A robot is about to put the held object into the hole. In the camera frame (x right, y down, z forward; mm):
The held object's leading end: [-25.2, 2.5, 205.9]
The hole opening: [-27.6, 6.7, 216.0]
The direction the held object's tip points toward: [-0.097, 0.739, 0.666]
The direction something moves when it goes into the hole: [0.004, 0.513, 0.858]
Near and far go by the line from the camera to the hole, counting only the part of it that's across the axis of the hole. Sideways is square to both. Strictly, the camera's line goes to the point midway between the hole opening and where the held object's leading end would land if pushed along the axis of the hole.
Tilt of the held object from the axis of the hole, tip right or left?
Left
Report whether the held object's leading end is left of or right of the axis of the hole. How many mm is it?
Right, 1.9 mm
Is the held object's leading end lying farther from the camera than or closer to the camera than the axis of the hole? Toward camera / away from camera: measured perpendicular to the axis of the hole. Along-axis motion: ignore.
Closer
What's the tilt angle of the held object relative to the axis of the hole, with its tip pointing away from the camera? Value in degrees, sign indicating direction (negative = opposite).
-15
